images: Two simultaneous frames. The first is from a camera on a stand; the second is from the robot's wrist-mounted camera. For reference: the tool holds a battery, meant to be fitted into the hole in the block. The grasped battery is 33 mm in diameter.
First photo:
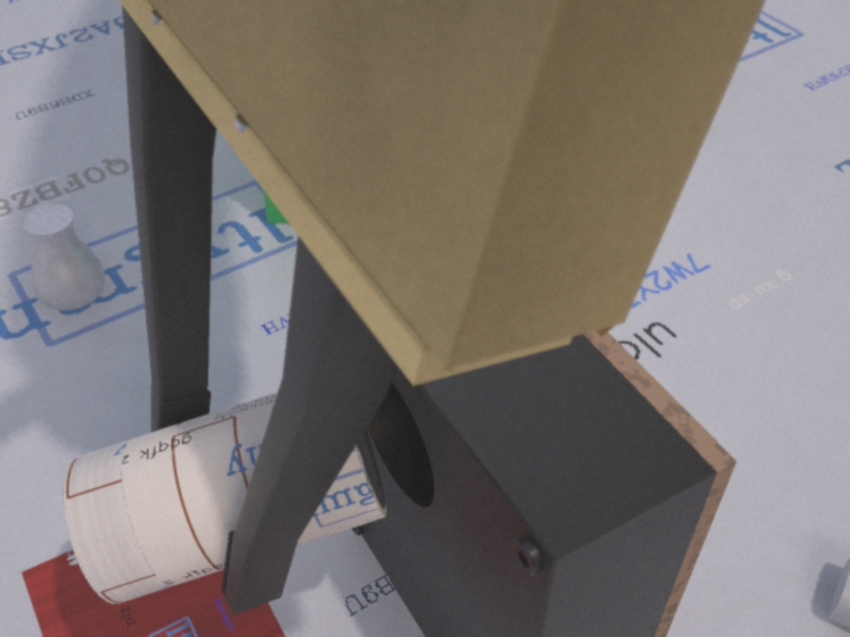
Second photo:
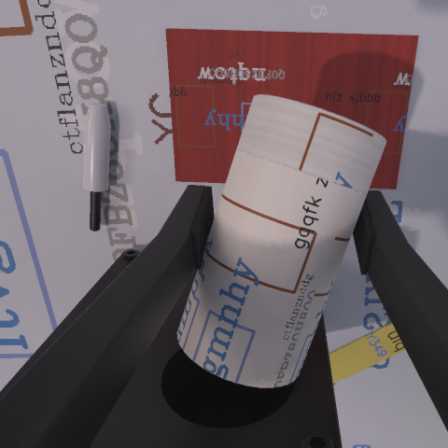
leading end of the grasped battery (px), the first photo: (364, 443)
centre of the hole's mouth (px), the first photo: (393, 434)
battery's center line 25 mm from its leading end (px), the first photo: (255, 478)
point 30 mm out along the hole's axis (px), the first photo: (266, 492)
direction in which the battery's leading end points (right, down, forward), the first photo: [0.95, -0.31, 0.00]
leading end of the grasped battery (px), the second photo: (239, 348)
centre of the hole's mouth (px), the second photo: (229, 372)
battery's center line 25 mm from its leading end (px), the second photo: (270, 259)
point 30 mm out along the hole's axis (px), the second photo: (227, 269)
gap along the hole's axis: 6.1 mm
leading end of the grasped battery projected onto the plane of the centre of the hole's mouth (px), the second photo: (239, 367)
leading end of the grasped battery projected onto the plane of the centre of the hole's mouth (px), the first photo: (388, 432)
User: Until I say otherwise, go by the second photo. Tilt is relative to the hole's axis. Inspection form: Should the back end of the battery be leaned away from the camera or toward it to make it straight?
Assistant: The back end should be leaned 11° toward the camera.
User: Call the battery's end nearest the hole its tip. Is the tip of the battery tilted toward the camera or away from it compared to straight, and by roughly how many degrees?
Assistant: Toward the camera, 11°
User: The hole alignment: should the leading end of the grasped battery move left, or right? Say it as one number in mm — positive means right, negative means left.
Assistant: -2.6
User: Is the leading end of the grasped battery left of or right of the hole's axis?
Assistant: right
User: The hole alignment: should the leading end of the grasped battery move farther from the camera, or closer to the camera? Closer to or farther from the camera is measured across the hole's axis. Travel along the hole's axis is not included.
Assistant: closer
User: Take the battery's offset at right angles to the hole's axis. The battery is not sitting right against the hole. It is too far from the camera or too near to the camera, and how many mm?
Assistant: Too far from the camera, by 1.5 mm.
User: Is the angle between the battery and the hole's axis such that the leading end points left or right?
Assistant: left
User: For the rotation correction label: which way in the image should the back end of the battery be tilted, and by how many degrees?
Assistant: Left, 19°
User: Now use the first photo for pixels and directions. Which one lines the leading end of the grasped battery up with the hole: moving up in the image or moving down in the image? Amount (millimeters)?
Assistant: 0.9 mm down
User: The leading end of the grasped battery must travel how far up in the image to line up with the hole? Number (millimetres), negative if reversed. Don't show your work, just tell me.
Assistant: -0.9
